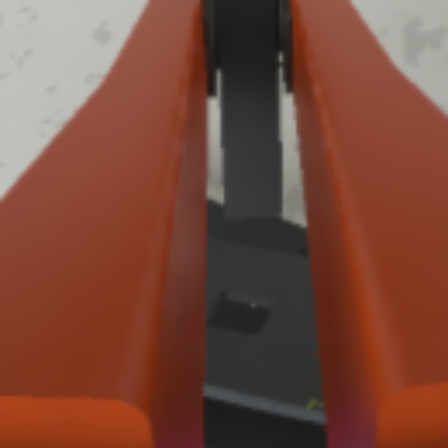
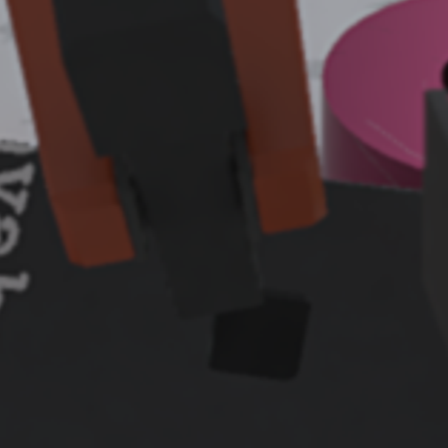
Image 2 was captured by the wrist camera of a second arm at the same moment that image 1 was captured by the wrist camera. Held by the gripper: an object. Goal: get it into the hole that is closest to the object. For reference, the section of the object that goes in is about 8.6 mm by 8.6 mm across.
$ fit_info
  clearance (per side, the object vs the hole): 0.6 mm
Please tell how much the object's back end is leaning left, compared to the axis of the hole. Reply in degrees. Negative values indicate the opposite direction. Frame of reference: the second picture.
-1
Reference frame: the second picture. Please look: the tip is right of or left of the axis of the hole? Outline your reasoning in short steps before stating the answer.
Tip at [213, 271], hole at [258, 332]
Gap along the axis ≈ 20.0 mm
Pushed straight in, it lands at [238, 345]
Its miss has a component of 22.8 px left
Scale that way ≈ 9.64 px/mm
Offset = 22.8 / 9.64 = 2.4 mm
Answer: Left
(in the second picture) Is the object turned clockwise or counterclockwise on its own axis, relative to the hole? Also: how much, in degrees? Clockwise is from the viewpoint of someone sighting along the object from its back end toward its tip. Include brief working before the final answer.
Across its tip, its midline runs from [169, 279] to [257, 262]
Matched to the hole, that would run from [169, 264] to [257, 277]
So it's rolled about 21° counterclockwise
Answer: Counterclockwise, 21°
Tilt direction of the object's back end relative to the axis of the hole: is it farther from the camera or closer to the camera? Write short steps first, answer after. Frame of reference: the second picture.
If it were straight, the object would be seen about 24° from end-on
It's seen about 20° from end-on
Its back end leans 24 - 20 = 4° closer to the camera, so its tip points farther from the camera
Answer: Closer
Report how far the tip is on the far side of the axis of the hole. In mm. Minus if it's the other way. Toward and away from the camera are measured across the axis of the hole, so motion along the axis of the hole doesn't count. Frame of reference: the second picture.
-0.8
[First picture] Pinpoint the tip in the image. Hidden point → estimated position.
[253, 204]
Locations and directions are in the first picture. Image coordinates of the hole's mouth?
[238, 311]
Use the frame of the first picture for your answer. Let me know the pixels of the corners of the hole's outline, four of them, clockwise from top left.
[221, 288], [277, 300], [257, 336], [198, 322]
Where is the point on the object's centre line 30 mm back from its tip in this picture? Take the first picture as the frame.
[246, 13]
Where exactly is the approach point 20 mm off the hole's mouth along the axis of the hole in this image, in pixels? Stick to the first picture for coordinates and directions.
[238, 208]
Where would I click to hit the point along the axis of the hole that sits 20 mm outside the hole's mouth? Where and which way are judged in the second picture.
[234, 256]
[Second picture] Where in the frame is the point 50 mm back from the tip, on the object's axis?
[154, 55]
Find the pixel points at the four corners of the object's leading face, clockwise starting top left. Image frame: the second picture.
[162, 238], [249, 221], [265, 304], [177, 321]
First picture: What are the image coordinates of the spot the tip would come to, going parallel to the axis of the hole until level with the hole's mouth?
[252, 307]
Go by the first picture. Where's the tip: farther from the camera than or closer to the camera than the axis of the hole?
Farther
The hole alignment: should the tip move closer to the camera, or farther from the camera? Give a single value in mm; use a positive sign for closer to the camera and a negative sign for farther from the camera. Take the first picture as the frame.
+1.1
